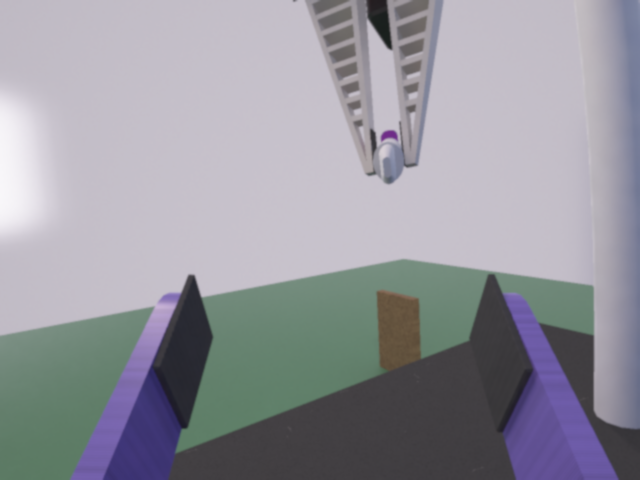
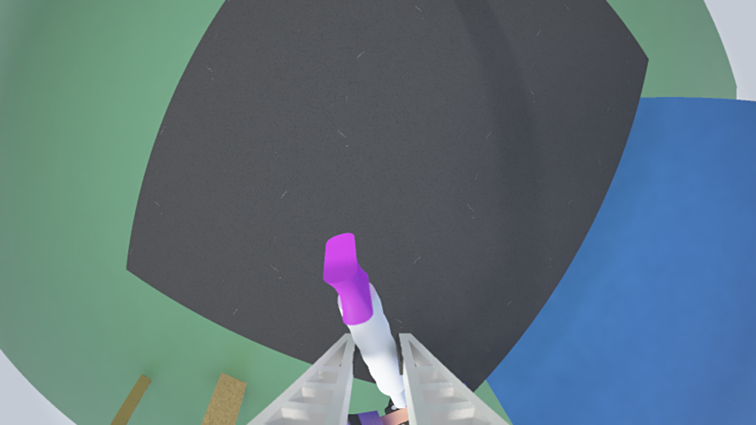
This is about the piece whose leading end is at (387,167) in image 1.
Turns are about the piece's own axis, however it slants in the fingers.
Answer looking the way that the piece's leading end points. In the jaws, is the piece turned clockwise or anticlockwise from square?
anticlockwise
